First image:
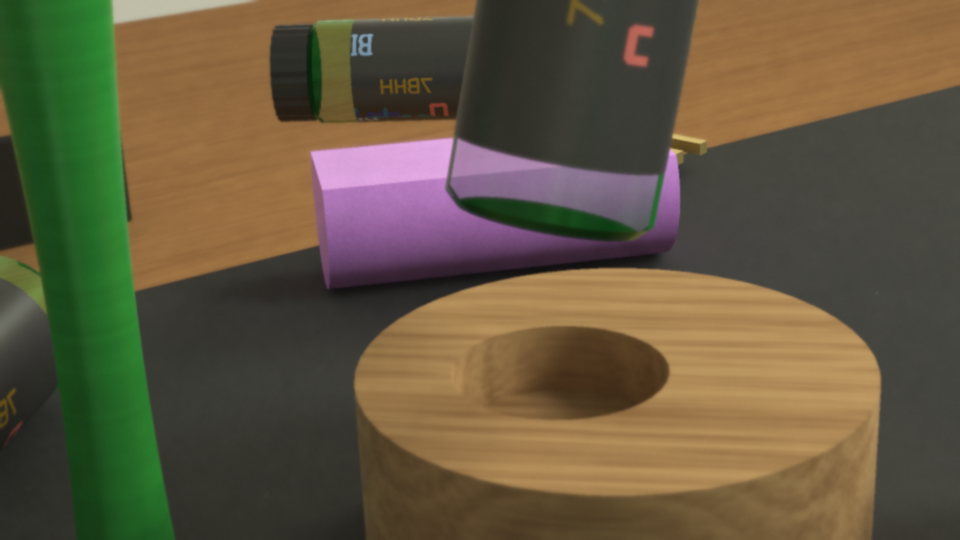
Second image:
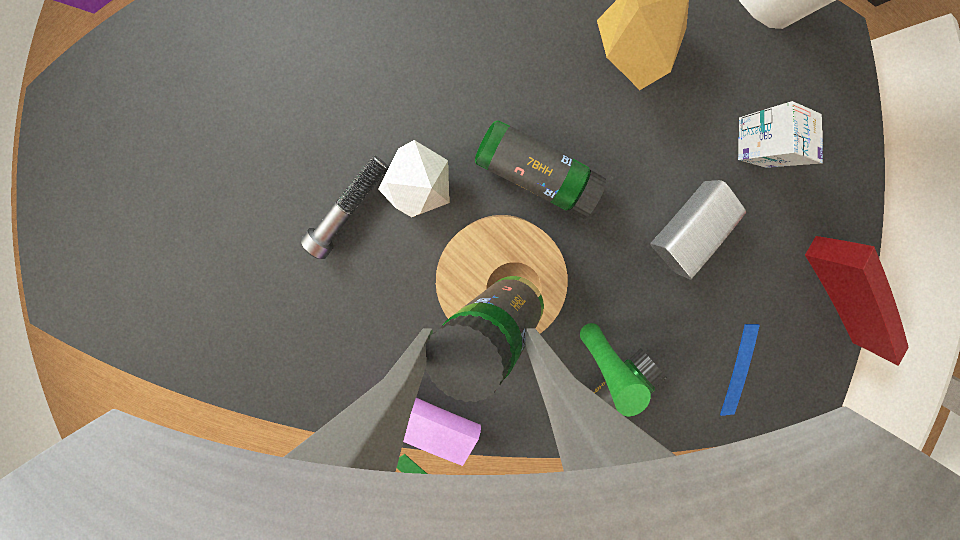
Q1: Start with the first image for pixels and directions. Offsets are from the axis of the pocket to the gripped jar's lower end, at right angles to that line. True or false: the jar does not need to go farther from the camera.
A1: True
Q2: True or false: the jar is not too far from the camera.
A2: False
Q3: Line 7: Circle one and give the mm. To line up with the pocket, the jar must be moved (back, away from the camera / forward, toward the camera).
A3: Forward, toward the camera, 1.8 mm
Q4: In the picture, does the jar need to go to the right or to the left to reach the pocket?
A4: It needs to go to the right.
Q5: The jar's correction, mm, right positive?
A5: 1.4 mm
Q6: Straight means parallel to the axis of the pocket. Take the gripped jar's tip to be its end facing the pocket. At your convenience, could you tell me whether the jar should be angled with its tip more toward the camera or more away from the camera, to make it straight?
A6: Away
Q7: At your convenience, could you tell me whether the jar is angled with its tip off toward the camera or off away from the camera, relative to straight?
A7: Toward
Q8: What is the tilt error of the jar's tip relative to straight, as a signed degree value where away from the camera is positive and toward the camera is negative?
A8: -10°
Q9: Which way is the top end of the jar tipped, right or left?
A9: It's tipped right.
